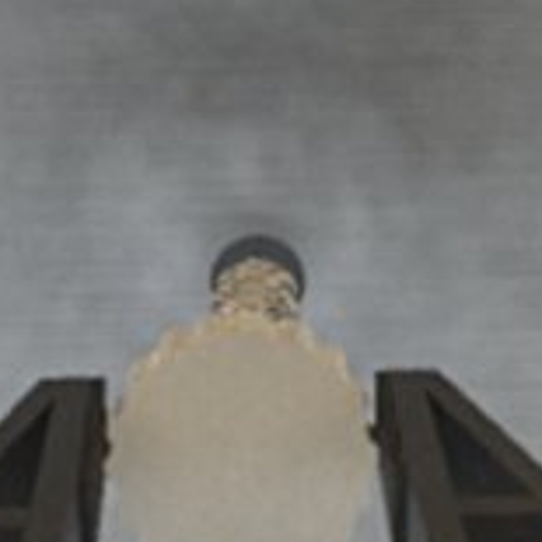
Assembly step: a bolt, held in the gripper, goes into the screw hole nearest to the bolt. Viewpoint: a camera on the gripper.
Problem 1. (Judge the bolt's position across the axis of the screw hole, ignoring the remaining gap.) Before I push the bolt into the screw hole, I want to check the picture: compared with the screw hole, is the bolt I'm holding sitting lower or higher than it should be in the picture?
lower
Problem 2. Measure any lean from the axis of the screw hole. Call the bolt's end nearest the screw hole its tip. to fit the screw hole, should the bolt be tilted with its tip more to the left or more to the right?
left
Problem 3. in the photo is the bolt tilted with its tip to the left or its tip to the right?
right
